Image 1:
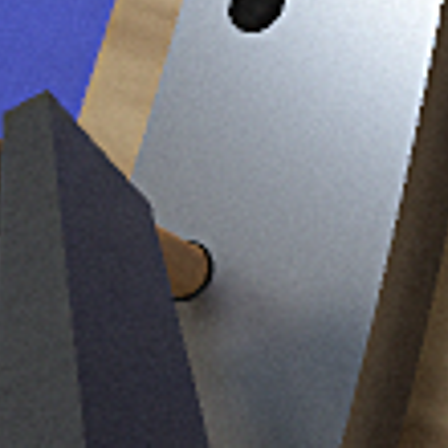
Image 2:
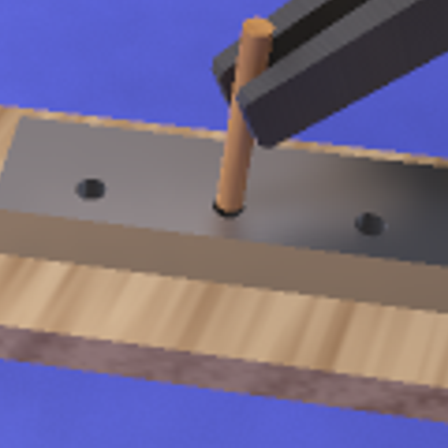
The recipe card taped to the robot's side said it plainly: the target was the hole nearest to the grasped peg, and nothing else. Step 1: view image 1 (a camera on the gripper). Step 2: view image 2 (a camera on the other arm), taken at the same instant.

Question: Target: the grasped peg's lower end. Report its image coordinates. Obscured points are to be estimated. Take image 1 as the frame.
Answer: (181, 269)
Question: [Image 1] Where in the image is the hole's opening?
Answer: (183, 271)
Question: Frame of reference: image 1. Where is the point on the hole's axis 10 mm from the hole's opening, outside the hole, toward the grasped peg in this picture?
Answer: (130, 241)
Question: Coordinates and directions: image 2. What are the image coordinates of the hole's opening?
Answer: (228, 206)
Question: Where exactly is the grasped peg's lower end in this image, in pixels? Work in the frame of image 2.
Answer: (229, 201)
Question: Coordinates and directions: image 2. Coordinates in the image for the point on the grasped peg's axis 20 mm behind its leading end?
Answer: (242, 124)
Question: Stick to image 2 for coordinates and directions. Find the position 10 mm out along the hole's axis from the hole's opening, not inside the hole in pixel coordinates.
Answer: (232, 170)
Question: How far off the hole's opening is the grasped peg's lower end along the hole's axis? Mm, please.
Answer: 1.1 mm
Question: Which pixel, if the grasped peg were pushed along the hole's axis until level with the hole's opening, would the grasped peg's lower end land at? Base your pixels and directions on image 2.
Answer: (229, 205)
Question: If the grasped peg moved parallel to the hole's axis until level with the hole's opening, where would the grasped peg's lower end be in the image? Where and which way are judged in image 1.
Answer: (186, 272)
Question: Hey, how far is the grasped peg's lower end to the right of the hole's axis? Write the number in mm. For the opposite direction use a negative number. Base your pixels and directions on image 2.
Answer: 0.1
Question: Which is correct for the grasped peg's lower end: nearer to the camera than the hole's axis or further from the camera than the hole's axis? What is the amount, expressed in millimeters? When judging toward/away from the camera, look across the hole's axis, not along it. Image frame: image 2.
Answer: 0.4 mm further
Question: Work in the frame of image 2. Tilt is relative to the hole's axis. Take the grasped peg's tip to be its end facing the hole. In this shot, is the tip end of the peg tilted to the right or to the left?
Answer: It's tilted to the left.
